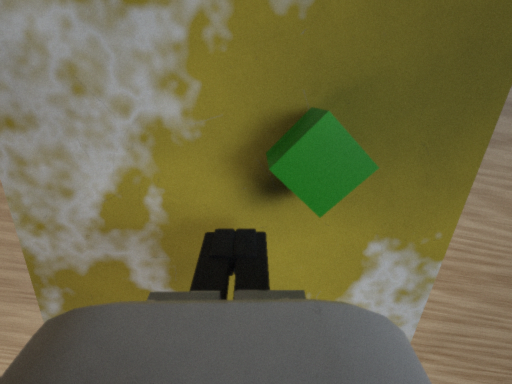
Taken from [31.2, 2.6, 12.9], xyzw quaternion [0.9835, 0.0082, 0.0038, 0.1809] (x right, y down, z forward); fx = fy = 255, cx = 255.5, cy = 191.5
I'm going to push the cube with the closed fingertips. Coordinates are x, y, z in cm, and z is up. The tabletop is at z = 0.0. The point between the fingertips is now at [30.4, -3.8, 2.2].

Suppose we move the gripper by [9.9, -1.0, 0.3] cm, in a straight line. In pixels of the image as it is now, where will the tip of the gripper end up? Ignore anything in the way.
[436, 260]

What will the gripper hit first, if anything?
Nothing
